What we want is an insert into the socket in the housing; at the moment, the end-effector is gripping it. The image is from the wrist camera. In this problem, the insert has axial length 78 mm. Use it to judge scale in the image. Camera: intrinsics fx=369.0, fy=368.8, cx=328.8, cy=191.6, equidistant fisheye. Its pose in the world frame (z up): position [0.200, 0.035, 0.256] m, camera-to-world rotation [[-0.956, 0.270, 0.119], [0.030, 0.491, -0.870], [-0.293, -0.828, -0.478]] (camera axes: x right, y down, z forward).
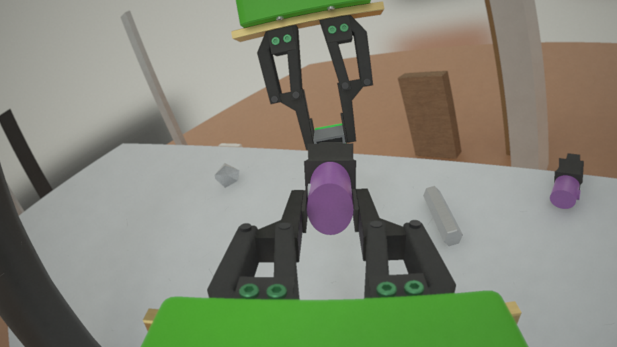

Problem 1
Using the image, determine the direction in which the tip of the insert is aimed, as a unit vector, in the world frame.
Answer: [-0.02, -1.00, -0.08]
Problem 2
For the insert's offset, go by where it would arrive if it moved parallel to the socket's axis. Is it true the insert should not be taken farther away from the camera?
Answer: No
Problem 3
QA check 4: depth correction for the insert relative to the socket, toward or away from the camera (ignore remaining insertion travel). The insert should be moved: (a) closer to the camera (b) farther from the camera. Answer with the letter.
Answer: b
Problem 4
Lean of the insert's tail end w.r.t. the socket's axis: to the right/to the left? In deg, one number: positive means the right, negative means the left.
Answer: -1.0
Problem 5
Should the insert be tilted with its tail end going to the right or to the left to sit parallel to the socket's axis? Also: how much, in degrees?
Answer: 1.0° right
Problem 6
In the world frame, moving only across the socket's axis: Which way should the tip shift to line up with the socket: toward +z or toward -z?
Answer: -z
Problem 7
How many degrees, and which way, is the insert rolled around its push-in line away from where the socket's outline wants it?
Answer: 9.5° clockwise.
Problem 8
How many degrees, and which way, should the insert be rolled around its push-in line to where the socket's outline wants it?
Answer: 9.5° counterclockwise.
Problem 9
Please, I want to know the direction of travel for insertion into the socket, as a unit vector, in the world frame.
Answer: [0.00, -1.00, -0.08]
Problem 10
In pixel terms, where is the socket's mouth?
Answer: x=331, y=151
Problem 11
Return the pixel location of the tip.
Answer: x=331, y=152
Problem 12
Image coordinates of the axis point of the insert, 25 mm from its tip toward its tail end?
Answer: x=330, y=167
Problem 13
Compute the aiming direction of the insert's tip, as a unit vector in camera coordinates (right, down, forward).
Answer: [0.01, -0.43, 0.90]
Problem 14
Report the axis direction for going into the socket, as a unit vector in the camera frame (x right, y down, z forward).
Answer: [-0.01, -0.43, 0.90]
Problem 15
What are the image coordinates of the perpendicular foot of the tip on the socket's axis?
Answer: x=331, y=155
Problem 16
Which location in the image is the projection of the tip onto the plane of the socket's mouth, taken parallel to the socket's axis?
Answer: x=330, y=148
